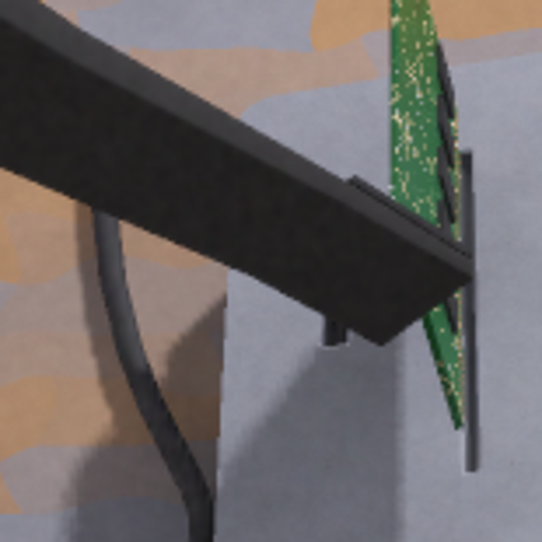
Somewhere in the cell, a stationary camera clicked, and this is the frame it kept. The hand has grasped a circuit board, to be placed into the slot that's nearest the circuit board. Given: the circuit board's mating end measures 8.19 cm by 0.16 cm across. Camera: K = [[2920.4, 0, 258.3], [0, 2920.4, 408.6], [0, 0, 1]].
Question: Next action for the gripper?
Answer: It's lined up and straight, so push it straight in.
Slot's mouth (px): (467, 302)
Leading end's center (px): (456, 264)
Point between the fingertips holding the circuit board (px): (424, 116)
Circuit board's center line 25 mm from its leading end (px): (430, 171)
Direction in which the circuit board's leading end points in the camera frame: [0.24, 0.64, 0.73]
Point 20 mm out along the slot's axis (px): (446, 231)
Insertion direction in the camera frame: [0.24, 0.64, 0.73]
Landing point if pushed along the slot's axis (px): (467, 302)
